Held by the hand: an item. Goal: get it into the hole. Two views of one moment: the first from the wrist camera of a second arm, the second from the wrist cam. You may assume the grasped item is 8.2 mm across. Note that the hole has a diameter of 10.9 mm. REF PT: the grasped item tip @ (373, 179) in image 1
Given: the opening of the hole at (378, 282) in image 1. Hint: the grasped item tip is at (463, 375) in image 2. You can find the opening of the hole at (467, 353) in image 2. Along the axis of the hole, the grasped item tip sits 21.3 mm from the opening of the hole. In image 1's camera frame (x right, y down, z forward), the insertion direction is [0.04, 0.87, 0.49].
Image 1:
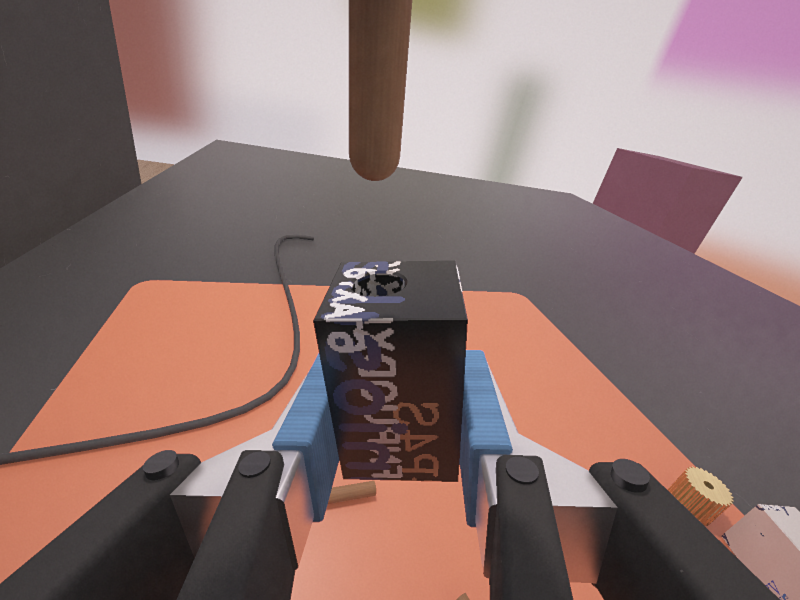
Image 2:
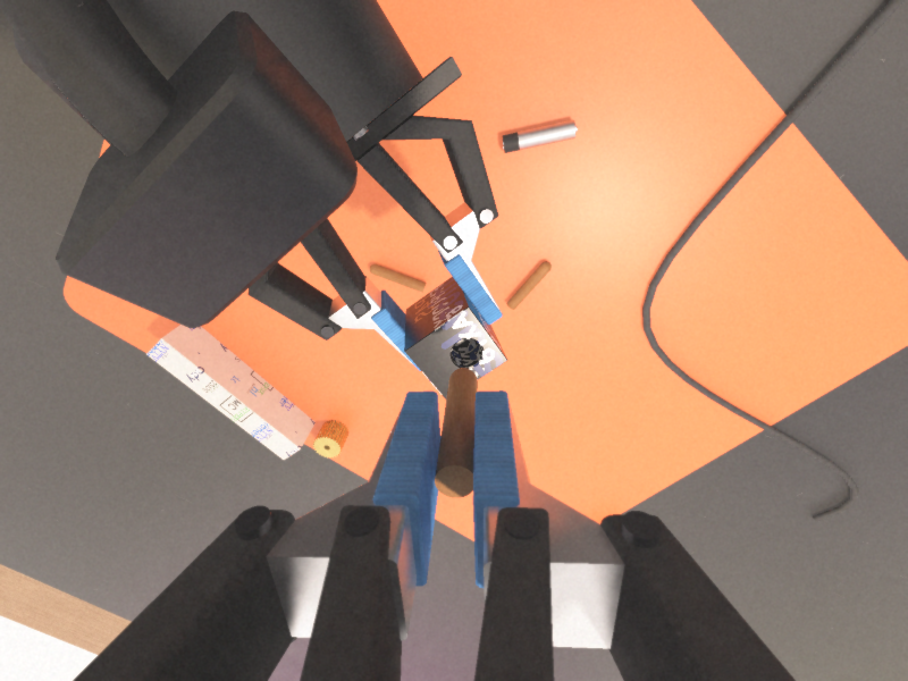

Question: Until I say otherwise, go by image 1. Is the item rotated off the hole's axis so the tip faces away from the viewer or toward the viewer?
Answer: away
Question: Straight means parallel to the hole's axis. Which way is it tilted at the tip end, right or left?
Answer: left
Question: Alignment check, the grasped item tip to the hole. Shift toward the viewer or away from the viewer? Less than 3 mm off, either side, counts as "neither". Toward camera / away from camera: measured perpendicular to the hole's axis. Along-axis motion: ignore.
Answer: away
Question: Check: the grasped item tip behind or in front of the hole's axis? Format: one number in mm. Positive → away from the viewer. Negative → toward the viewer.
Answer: -4.7
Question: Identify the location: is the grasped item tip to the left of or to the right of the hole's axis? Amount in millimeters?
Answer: right, 0.6 mm
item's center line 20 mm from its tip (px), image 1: (379, 28)
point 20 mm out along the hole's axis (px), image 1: (370, 181)
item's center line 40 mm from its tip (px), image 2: (456, 468)
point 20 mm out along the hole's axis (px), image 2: (475, 381)
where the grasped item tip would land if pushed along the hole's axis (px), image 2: (456, 345)
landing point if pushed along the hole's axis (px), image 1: (382, 293)
